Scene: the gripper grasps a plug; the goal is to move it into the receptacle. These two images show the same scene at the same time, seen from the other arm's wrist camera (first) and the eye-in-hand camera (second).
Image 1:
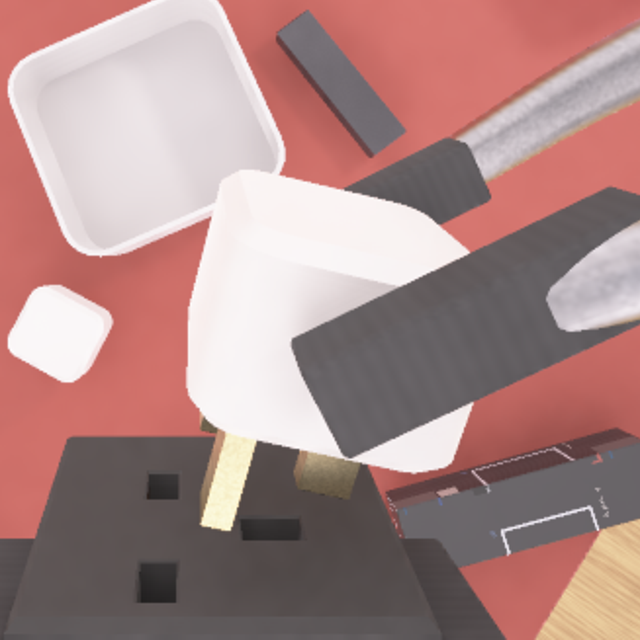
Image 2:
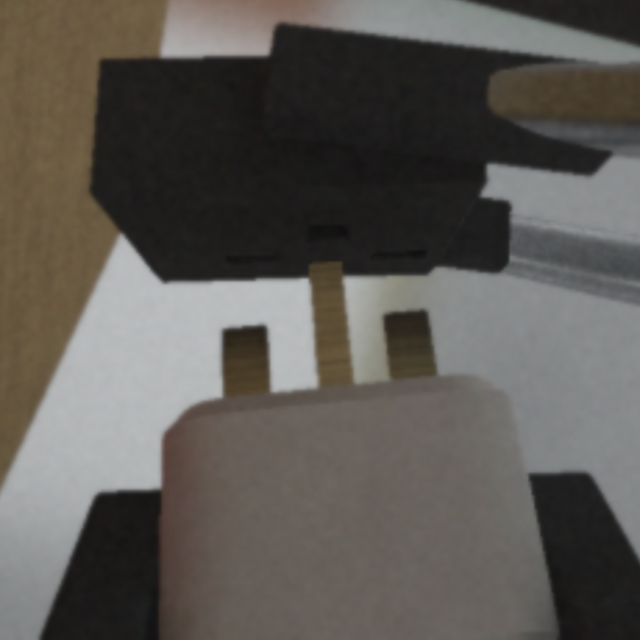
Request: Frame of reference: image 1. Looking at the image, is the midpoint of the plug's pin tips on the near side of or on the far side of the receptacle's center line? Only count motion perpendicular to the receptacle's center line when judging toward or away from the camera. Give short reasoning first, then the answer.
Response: Image 1: tip at (272, 477), receptacle at (222, 527)
Image 2: tip at (325, 295), receptacle at (326, 244)
Let g be the gap along the axis, d the offset away from image 1's camera, and s the offset to the right in image 1
s ≈ 7.5 mm
In image 1 it looks 7.0 mm out along the axis: 0.81 g + 0.59 d - 0.02 s = 7.0
In image 2 it looks -0.4 mm across the axis (right is positive): -0.99 d + 0.11 s = -0.4
Solving: g = 7.9 mm, d = 1.2 mm
Answer: Far side

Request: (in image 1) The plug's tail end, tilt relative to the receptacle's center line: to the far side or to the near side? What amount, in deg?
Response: 2 degrees to the near side

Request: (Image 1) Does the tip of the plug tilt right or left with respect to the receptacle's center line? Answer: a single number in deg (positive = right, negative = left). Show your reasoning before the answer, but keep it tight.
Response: Tip at (272, 477)
30 mm back along its center line: (326, 299)
If it were straight, that would be at (276, 289)
The difference has a component of 49.4 px right
At about 6.98 px/mm, that's 49.4 / 6.98 = 7.1 mm
Its tail end leans asin(7.1 / 30) = 14° that way, so its tip points left
Answer: -14
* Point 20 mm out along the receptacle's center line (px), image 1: (223, 406)
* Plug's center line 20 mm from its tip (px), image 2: (339, 460)
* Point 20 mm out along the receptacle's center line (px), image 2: (330, 398)
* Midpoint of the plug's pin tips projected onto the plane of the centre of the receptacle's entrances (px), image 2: (323, 233)
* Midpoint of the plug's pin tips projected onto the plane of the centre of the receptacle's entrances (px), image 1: (271, 525)
